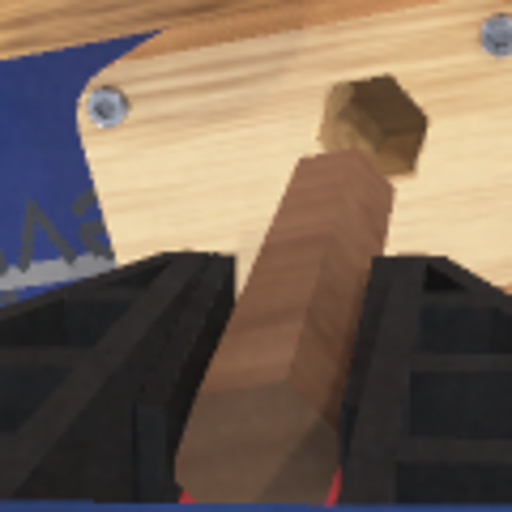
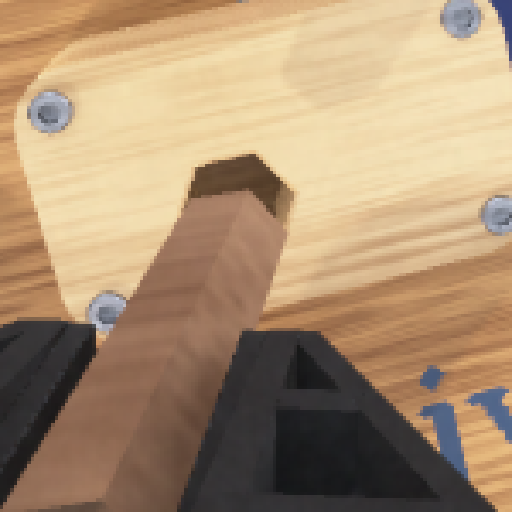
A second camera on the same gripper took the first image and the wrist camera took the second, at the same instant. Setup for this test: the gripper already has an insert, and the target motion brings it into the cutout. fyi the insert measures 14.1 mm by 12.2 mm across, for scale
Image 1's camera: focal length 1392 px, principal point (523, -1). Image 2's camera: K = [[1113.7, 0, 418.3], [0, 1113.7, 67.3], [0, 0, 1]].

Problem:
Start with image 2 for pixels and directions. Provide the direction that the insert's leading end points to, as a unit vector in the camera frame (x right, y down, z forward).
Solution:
[0.01, -0.23, 0.97]
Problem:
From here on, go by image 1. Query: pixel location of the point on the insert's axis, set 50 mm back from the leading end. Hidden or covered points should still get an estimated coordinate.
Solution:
(277, 398)
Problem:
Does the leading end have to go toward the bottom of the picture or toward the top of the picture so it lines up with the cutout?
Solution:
up
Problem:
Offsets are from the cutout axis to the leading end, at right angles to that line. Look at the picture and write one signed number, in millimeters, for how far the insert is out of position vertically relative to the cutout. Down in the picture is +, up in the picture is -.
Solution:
+2.4 mm
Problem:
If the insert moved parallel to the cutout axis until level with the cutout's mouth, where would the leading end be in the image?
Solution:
(376, 147)
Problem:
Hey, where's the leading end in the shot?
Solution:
(338, 200)
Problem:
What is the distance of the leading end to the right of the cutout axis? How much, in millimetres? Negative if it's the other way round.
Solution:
0.5
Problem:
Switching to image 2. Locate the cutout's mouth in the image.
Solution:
(237, 208)
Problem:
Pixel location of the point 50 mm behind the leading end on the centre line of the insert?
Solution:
(113, 496)
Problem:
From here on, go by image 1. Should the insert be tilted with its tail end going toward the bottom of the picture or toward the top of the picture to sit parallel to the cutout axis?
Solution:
down
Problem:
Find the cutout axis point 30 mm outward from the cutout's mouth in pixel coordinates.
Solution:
(308, 214)
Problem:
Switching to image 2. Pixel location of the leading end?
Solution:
(230, 242)
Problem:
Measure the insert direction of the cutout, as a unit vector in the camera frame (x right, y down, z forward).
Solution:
[-0.15, -0.20, 0.97]
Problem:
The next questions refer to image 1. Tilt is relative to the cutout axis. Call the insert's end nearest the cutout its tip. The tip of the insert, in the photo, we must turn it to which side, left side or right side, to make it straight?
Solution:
right
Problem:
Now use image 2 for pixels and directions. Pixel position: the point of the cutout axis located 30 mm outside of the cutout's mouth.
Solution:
(234, 296)
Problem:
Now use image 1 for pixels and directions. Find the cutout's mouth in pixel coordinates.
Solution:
(371, 130)
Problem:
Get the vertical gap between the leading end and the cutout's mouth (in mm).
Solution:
19.3 mm
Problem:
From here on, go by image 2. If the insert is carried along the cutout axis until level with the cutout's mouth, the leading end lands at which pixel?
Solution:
(233, 192)
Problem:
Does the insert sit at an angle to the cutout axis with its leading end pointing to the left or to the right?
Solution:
right
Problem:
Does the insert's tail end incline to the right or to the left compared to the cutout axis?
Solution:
left
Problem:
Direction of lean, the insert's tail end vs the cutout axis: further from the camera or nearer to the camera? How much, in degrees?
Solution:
further, 2 degrees
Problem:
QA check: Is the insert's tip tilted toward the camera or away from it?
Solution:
The tip is tilted 2° toward the camera.
